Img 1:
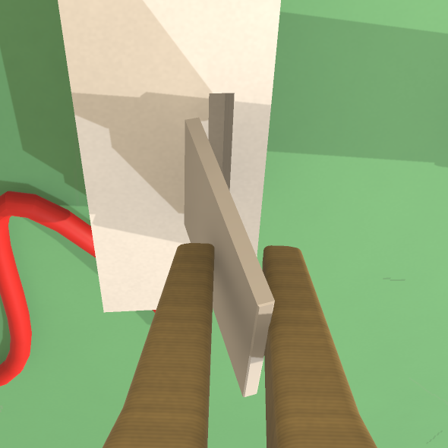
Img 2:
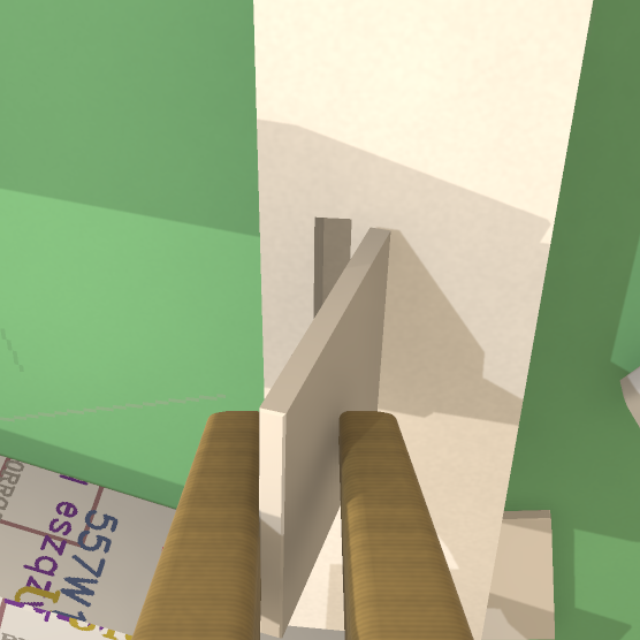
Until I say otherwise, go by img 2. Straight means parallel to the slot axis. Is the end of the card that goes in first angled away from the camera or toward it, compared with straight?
away
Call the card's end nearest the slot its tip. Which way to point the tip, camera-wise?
Toward the camera.
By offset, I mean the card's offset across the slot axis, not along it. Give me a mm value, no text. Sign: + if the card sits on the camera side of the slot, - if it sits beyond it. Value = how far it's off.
1
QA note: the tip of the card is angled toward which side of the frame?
Right
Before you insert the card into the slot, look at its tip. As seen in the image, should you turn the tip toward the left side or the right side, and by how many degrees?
The left side, 12.9 degrees
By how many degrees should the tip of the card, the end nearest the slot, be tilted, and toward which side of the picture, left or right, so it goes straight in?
12.9° to the left
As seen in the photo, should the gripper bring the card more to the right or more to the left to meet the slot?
It should bring it more to the left.
